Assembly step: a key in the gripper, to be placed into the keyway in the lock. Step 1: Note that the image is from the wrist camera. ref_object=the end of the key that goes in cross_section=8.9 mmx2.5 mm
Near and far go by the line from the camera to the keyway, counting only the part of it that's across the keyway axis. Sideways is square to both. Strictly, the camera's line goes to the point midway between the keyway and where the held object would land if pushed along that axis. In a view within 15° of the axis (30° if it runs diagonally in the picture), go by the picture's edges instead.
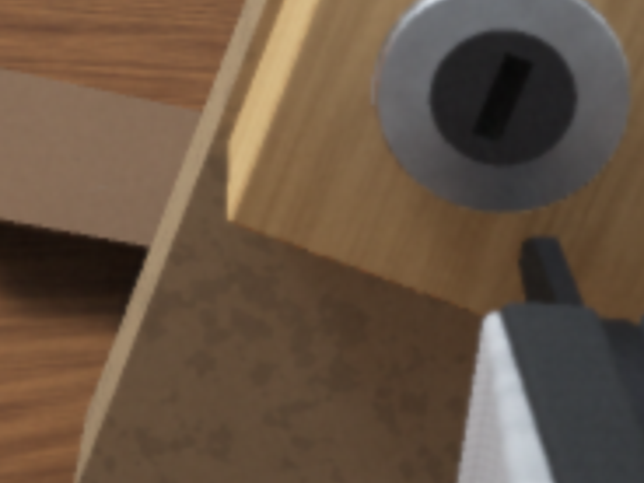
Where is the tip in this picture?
[531, 254]
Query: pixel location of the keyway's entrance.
[502, 98]
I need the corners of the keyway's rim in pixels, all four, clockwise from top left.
[505, 52], [534, 62], [499, 143], [471, 133]
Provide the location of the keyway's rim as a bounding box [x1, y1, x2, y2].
[471, 52, 534, 143]
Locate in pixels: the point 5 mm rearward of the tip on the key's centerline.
[543, 284]
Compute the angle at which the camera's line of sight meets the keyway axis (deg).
22.4
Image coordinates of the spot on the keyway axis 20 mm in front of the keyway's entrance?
[536, 177]
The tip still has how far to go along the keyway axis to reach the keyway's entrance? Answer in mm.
1.5 mm
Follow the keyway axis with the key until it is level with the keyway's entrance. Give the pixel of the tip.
[529, 247]
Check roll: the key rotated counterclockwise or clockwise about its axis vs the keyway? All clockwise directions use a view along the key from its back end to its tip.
Counterclockwise
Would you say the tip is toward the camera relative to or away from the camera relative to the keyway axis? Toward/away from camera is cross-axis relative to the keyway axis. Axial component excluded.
Away
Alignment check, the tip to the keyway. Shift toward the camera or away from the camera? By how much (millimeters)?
16.6 mm toward
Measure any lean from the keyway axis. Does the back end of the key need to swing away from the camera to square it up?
No
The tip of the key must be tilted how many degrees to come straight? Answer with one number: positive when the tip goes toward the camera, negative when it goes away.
-10.9°
